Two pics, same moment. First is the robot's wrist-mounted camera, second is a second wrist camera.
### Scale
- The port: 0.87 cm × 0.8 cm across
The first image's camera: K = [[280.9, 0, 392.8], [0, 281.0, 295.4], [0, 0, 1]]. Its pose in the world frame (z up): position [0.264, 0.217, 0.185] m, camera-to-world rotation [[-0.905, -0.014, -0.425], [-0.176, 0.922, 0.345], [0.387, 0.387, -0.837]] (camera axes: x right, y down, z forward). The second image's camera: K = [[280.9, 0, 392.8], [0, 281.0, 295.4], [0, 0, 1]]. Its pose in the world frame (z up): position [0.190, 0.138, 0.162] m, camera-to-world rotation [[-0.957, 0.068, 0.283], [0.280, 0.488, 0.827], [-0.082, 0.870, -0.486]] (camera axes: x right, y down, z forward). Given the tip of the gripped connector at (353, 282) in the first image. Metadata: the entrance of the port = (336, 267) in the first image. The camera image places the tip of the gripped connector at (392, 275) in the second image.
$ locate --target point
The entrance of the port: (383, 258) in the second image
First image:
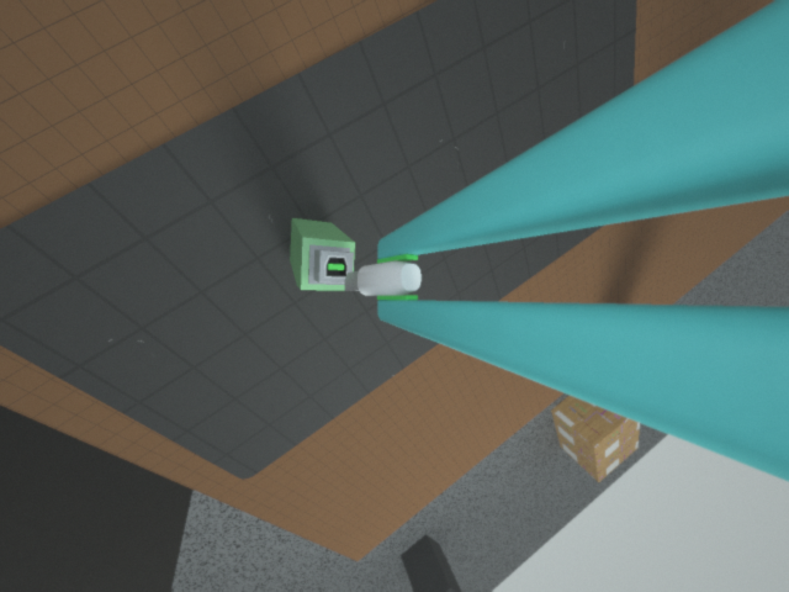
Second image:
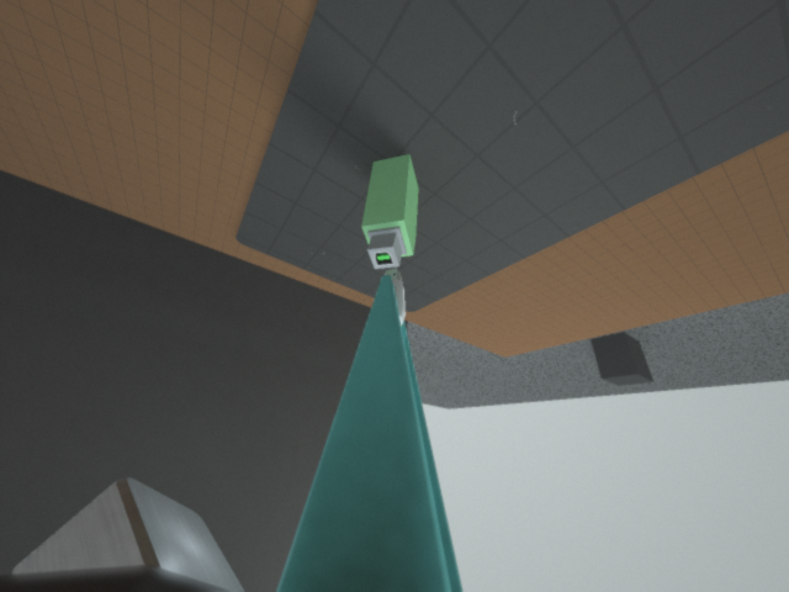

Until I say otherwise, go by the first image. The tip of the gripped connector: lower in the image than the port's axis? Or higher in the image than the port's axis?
Lower

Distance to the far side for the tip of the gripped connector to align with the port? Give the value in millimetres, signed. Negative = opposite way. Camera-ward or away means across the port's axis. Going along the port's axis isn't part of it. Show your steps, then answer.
The first image: tip at (353, 282), port at (336, 267)
The second image: tip at (392, 275), port at (383, 258)
Let g be the gap along the axis, d the offset away from the first image's camera, and s the offset downward in the first image
s ≈ 4.0 mm
In the first image it looks 7.6 mm out along the axis: 0.24 g + 0.97 d - 0.07 s = 7.6
In the second image it looks 6.8 mm out along the axis: 0.65 g - 0.2 d + 0.73 s = 6.8
Solving: g = 7.9 mm, d = 6.2 mm
=> -6.2

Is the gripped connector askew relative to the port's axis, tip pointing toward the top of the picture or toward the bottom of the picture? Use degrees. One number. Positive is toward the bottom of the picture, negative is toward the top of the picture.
10

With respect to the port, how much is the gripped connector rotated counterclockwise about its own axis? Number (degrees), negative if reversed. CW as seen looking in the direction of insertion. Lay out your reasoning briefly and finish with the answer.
Across its tip, its midline runs from (353, 273) to (353, 291)
Matched to the port, that would run from (353, 273) to (353, 291)
So it's rolled about 0°
=> 0

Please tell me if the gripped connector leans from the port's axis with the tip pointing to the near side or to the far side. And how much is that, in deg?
Near side, 9°

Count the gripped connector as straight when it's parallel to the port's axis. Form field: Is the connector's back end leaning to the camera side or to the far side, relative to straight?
The back end leans 9° to the far side.

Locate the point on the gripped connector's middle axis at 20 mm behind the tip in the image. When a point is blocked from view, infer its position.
(381, 279)

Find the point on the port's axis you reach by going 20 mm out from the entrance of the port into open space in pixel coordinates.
(350, 270)

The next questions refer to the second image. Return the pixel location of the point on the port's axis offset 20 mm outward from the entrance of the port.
(376, 284)

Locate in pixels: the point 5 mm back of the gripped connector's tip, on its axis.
(392, 280)

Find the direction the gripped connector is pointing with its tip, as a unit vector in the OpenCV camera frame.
[0.00, -0.59, 0.81]

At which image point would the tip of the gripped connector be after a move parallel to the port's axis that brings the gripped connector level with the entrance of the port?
(395, 265)

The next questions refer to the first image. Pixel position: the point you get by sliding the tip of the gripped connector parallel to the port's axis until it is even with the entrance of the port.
(348, 280)
